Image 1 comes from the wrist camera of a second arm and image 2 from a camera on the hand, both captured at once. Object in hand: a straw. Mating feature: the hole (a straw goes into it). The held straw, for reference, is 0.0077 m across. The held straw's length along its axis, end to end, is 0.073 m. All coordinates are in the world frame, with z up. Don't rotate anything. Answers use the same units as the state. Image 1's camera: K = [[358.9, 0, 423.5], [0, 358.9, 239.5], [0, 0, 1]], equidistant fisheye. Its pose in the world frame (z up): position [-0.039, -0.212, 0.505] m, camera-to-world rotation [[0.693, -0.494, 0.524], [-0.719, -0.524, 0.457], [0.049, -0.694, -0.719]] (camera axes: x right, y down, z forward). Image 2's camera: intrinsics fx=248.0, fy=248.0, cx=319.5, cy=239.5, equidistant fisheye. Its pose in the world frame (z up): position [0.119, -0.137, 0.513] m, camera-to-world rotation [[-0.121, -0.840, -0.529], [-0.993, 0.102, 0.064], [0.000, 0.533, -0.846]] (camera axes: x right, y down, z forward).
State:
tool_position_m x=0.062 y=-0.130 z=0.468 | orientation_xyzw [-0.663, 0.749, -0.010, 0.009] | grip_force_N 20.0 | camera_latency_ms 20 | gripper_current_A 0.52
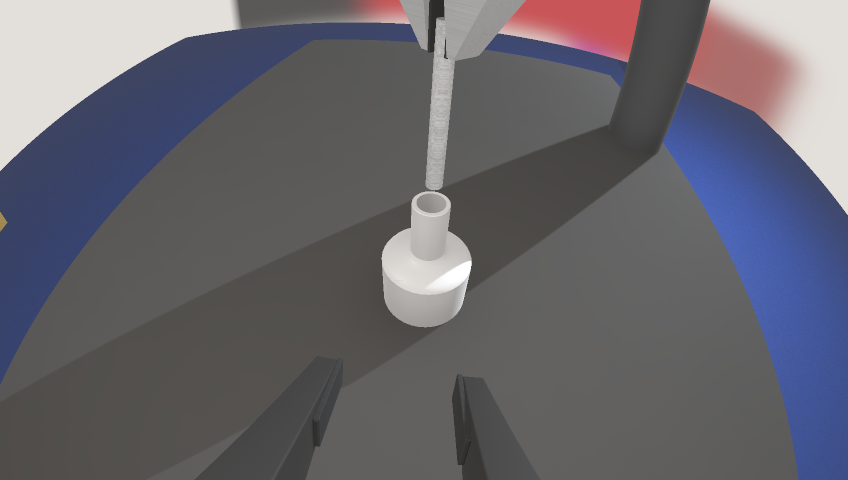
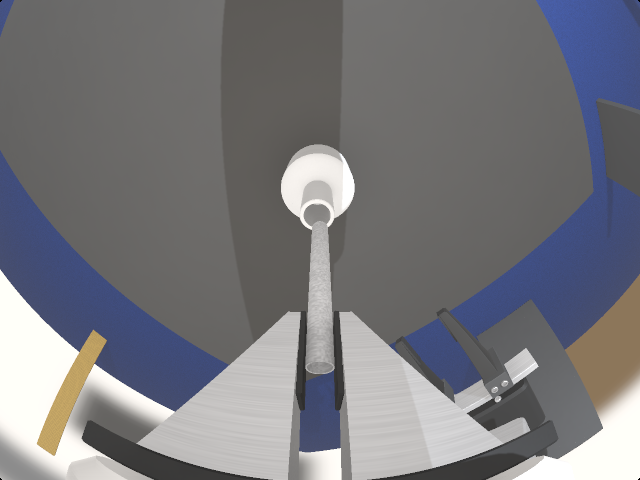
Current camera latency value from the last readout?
20 ms

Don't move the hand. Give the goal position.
x=0.062 y=-0.130 z=0.468

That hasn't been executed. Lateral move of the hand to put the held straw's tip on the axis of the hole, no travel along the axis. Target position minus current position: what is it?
x=0.001 y=0.001 z=0.000
